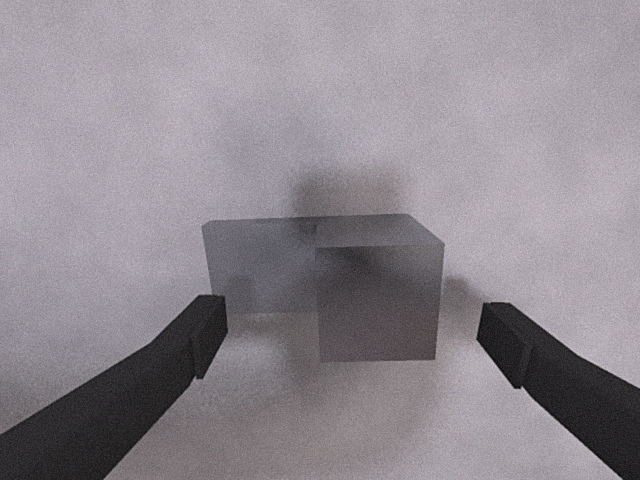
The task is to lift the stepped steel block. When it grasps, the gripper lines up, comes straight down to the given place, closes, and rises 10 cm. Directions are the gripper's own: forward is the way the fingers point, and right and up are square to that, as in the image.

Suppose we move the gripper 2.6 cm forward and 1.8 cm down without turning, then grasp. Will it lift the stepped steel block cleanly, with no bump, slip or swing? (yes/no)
yes

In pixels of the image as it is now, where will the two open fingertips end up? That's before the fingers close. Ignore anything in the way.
(248, 317) and (444, 322)
